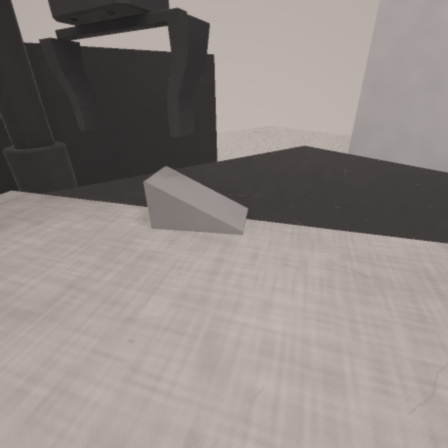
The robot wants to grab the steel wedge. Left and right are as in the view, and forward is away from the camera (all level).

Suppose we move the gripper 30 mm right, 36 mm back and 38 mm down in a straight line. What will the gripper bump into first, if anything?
Nothing
